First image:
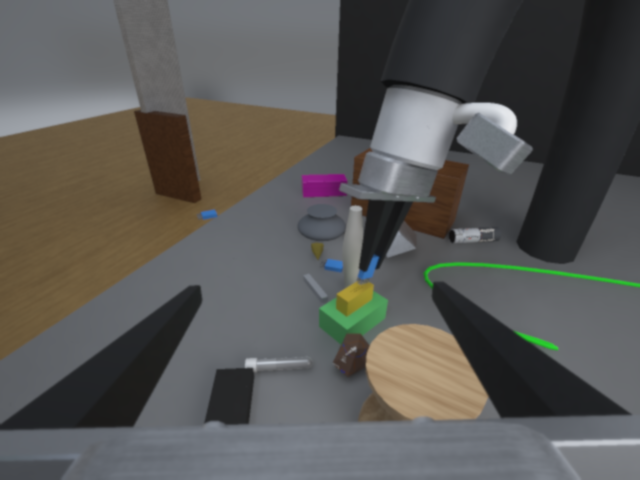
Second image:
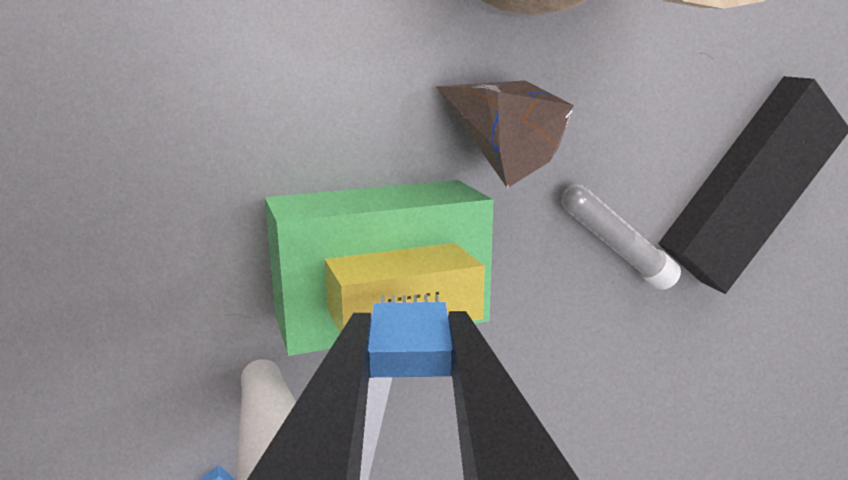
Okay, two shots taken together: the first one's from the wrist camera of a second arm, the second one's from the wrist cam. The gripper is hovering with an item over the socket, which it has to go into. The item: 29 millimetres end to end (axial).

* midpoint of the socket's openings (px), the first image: (356, 289)
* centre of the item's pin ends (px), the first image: (362, 283)
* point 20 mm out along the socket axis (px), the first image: (357, 273)
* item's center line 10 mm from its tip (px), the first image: (365, 274)
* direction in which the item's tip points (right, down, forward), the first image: [-0.25, 0.91, 0.32]
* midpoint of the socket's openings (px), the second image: (413, 302)
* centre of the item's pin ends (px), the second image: (409, 301)
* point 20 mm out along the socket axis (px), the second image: (443, 336)
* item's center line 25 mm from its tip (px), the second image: (410, 353)
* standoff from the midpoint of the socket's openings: 8.0 mm
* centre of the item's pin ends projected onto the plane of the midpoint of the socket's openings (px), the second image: (399, 288)
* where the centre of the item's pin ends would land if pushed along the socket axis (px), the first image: (362, 289)
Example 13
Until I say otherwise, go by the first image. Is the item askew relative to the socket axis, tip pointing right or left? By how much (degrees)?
left, 11 deg
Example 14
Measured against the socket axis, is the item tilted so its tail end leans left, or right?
right
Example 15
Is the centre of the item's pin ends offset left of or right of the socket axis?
right
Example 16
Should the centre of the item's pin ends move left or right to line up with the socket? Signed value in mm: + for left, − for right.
5.7
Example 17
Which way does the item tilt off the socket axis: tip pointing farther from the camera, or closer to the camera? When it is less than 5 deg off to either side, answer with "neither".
closer
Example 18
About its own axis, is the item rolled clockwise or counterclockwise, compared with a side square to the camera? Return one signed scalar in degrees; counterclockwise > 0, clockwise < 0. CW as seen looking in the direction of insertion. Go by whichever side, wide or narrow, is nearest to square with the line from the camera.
-31
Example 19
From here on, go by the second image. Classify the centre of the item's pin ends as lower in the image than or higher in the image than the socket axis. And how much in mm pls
higher, 4.2 mm
